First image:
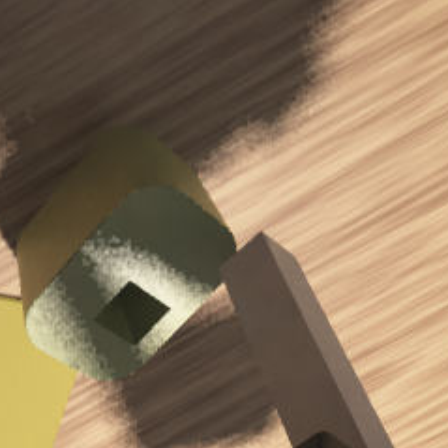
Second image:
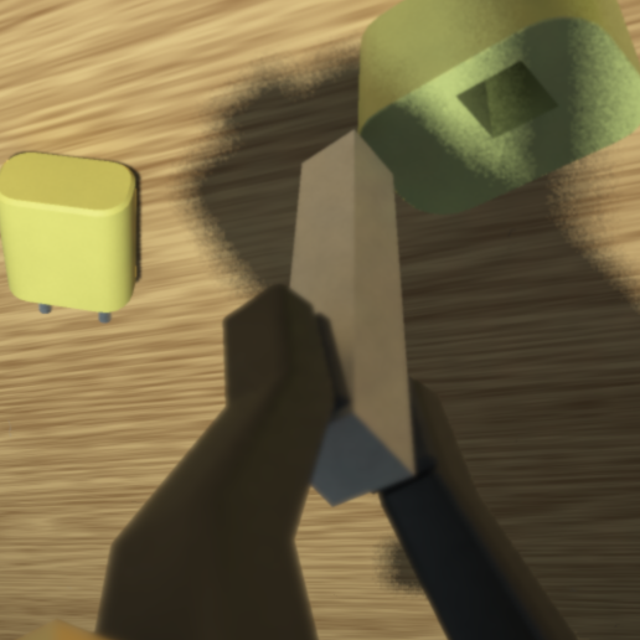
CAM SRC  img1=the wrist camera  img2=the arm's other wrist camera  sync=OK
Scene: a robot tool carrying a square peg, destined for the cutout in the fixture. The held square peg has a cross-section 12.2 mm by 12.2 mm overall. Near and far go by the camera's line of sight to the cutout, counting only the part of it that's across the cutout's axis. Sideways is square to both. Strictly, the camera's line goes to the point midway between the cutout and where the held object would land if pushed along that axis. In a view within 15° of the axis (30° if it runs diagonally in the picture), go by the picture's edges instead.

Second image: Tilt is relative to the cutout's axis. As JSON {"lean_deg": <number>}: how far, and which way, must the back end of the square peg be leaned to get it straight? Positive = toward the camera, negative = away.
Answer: {"lean_deg": -11.5}
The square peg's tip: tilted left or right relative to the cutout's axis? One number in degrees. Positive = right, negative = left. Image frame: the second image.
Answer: -2.0
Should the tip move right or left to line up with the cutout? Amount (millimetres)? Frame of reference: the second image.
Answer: right, 29.2 mm
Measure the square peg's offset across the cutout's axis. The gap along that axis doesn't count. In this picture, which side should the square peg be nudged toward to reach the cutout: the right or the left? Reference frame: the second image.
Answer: It should be nudged toward the right.
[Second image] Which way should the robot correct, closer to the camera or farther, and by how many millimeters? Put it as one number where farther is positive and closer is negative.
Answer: -6.8 mm
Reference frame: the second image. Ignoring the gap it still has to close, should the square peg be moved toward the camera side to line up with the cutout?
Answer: Yes
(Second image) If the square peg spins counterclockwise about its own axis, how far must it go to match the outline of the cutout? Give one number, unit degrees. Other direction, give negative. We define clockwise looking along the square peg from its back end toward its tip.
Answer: 0.0
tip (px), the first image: [257, 262]
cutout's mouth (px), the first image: [132, 314]
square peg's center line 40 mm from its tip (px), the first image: [324, 406]
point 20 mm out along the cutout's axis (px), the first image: [149, 366]
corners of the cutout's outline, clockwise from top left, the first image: [129, 280], [171, 308], [135, 346], [92, 320]
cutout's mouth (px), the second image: [506, 100]
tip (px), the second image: [347, 168]
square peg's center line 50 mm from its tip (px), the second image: [344, 331]
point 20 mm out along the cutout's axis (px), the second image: [518, 171]
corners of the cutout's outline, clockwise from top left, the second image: [455, 96], [521, 59], [559, 106], [493, 138]
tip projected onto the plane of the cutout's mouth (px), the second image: [347, 142]
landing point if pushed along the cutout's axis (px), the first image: [246, 244]
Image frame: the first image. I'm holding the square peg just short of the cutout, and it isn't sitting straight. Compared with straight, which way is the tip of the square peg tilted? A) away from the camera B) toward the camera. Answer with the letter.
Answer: B
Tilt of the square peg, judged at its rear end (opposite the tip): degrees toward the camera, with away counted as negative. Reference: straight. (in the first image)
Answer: -11.3°
